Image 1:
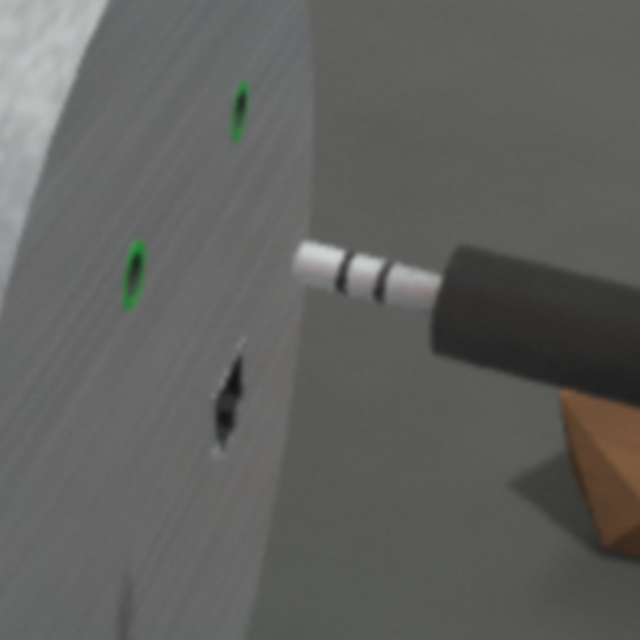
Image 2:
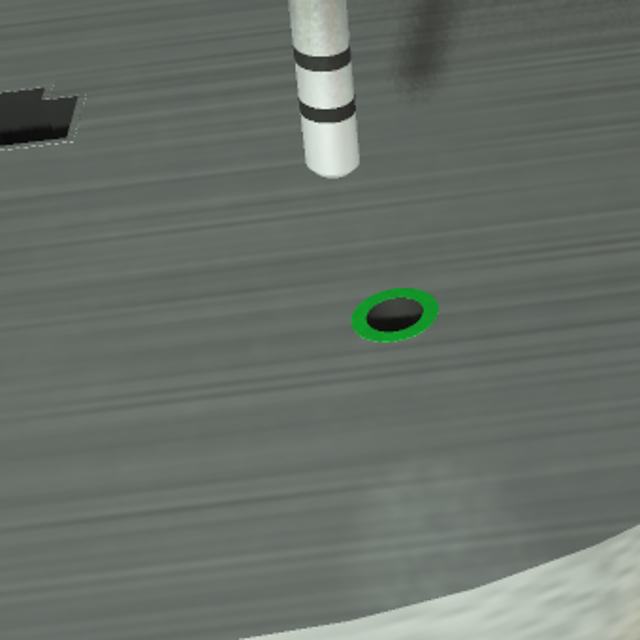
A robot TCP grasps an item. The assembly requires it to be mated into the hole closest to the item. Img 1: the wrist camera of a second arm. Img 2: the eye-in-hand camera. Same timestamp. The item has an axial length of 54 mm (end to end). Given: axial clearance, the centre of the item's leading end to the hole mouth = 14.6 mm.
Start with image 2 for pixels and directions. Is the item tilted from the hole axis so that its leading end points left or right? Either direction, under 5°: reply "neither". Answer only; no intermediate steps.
left
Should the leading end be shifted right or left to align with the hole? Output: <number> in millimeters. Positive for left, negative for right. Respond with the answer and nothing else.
-1.6
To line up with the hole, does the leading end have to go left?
no
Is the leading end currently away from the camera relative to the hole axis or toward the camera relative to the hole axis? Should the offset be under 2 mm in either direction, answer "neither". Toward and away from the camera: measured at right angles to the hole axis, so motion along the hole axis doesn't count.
toward
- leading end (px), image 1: (298, 260)
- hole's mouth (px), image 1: (133, 274)
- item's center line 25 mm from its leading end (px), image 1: (574, 331)
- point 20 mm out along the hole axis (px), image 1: (354, 312)
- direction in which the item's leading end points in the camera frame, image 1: [-0.92, -0.25, 0.30]
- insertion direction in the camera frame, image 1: [-0.97, -0.17, 0.18]
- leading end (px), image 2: (333, 168)
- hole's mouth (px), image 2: (394, 314)
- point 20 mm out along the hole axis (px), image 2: (330, 62)
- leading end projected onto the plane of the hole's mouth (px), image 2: (381, 346)
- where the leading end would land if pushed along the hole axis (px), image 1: (137, 233)
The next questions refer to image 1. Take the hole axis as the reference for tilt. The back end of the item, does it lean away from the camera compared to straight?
No
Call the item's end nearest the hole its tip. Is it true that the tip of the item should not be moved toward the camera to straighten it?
No
